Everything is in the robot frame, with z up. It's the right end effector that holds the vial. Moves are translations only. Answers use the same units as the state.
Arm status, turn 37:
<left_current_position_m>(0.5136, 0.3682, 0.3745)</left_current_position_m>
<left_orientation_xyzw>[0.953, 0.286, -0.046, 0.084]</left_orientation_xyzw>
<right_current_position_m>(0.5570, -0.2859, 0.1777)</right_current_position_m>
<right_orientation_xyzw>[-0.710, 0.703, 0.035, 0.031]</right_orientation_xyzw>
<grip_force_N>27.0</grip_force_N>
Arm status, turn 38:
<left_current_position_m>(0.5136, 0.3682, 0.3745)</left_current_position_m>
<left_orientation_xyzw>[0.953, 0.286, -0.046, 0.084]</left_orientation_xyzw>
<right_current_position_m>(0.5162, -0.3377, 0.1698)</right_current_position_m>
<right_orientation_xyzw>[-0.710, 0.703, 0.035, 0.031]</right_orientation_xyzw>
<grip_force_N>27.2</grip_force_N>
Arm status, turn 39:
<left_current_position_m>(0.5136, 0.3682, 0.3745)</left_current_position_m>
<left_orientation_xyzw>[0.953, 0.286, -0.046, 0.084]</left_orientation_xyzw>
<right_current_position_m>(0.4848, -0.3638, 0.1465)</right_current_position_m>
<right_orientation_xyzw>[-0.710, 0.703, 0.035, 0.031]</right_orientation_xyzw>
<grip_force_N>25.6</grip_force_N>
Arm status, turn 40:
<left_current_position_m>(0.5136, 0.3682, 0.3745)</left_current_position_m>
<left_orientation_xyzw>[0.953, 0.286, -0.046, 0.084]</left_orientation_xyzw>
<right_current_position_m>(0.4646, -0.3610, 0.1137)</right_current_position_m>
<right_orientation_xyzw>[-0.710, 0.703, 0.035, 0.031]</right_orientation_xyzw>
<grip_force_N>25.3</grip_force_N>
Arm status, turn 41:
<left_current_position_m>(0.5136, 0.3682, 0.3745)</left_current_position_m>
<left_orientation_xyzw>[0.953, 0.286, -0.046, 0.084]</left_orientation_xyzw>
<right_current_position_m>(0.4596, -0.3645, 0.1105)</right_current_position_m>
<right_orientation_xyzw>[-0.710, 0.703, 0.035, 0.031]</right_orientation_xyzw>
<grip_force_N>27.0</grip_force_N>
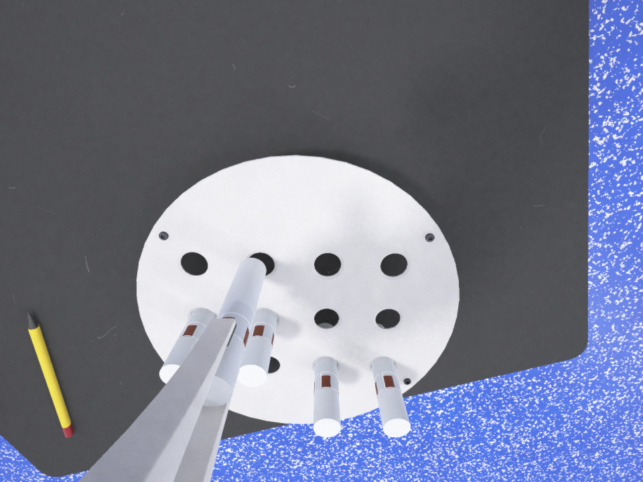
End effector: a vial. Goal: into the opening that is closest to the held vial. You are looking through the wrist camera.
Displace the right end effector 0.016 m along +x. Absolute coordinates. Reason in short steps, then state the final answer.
Now at (0.4596, -0.3645, 0.1105)
Move by (0.0160, 0.0000, 0.0000)
x: 0.4596 + 0.0160 = 0.4756
y: -0.3645 + 0.0000 = -0.3645
z: 0.1105 + 0.0000 = 0.1105
Final answer: (0.4756, -0.3645, 0.1105)
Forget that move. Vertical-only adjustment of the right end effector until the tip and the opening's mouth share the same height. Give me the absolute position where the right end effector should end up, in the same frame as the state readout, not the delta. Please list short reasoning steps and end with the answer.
Now at (0.4596, -0.3645, 0.1105)
Move by (0.0000, 0.0000, -0.0073)
x: 0.4596 + 0.0000 = 0.4596
y: -0.3645 + 0.0000 = -0.3645
z: 0.1105 - 0.0073 = 0.1032
Final answer: (0.4596, -0.3645, 0.1032)
